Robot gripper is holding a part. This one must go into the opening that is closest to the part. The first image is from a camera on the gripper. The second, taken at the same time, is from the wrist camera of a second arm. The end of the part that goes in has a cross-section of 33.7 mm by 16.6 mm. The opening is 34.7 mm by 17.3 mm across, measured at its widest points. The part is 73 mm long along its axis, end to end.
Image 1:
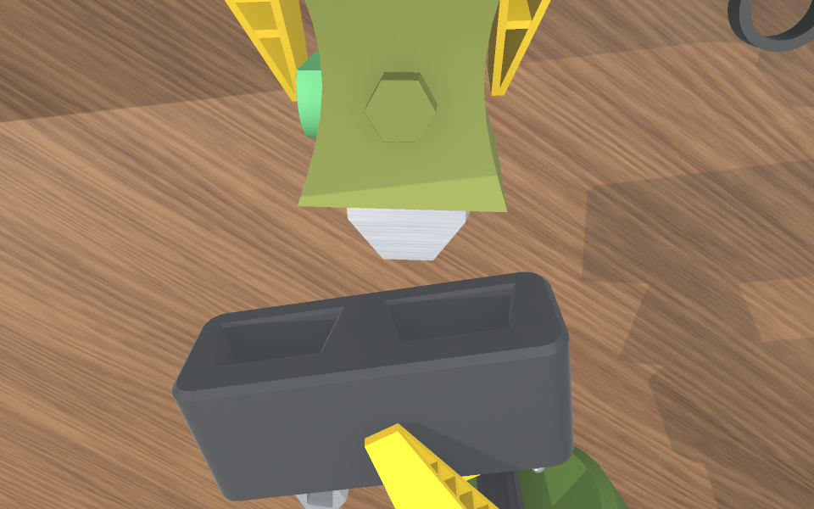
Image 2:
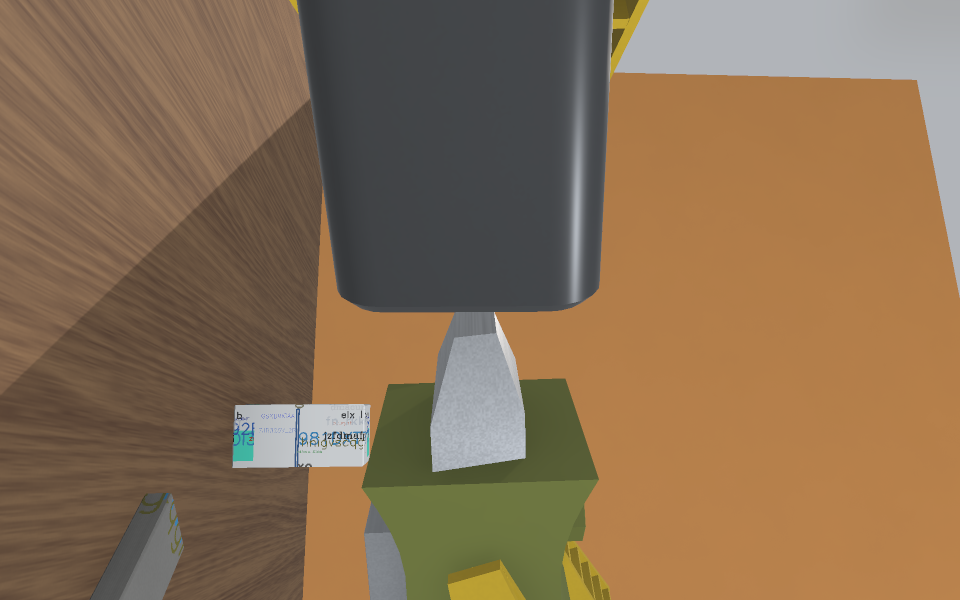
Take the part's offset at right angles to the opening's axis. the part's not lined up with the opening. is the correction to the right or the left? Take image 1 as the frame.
to the right
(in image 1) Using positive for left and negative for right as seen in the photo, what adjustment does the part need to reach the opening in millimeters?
-8 mm
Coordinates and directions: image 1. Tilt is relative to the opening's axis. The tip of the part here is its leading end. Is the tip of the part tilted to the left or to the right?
The tip is tilted to the left.
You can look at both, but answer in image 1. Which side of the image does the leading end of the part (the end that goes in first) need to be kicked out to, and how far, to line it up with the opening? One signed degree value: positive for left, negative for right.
-9°
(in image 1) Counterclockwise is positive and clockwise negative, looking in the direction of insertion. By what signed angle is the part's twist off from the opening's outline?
-4°
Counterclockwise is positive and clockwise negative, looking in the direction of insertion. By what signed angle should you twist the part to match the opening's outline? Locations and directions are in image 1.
+4°
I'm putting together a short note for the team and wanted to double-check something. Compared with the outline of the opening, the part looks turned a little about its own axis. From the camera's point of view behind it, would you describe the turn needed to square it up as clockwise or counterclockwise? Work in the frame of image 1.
Counterclockwise
